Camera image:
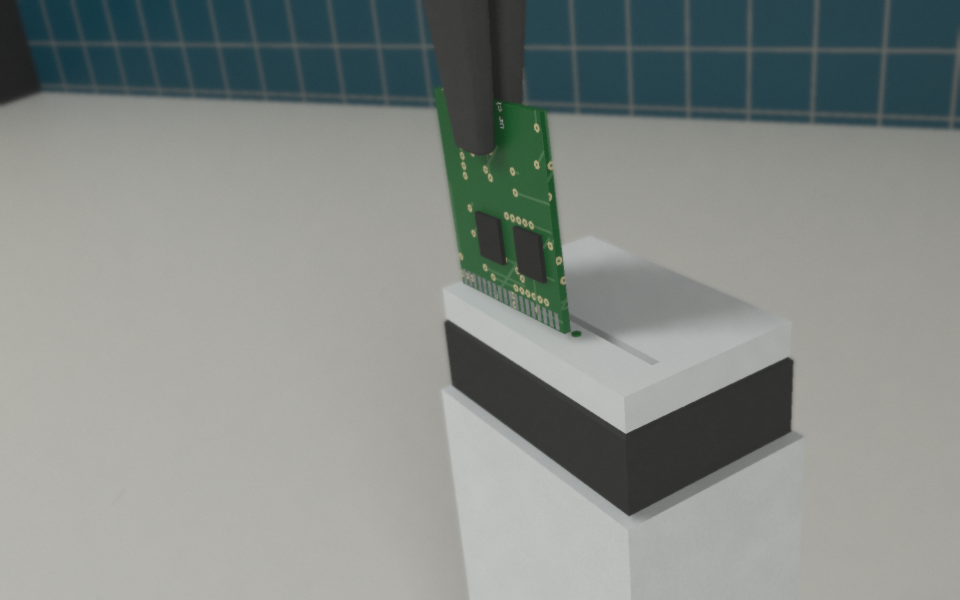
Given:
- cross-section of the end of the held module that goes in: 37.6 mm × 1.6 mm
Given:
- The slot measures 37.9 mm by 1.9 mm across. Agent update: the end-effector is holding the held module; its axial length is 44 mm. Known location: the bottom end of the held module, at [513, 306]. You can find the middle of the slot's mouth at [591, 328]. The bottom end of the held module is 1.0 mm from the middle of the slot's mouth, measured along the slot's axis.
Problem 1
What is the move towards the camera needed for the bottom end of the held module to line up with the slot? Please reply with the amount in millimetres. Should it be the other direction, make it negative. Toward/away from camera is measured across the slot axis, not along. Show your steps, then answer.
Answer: Lower end at [513, 306], slot at [591, 328]
Gap along the axis ≈ 1.0 mm
Pushed straight in, it lands at [513, 310]
Its miss has a component of 24.2 px farther from the camera
Scale that way ≈ 2.23 px/mm
Offset = 24.2 / 2.23 = 10.9 mm
Answer: 10.9
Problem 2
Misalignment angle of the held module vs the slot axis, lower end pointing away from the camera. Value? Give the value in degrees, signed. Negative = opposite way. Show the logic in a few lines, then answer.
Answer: Lower end at [513, 306]
30 mm back along its center line: [494, 167]
If it were straight, that would be at [500, 168]
The difference has a component of 1.4 px farther from the camera
At about 1.62 px/mm, that's 1.4 / 1.62 = 0.9 mm
Its tail end leans asin(0.9 / 30) = 2° that way, so its lower end points closer to the camera
Answer: -2
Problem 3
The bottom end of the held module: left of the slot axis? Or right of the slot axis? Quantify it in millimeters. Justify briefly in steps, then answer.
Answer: Lower end at [513, 306], slot at [591, 328]
Gap along the axis ≈ 1.0 mm
Pushed straight in, it lands at [513, 310]
Its miss has a component of 76.2 px left
Scale that way ≈ 4.95 px/mm
Offset = 76.2 / 4.95 = 15.4 mm
Answer: left, 15.4 mm
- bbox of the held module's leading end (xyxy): [463, 281, 570, 334]
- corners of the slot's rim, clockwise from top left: [532, 299], [539, 297], [660, 361], [652, 365]
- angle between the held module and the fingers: 3°
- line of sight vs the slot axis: 62°
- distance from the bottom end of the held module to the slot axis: 18.8 mm
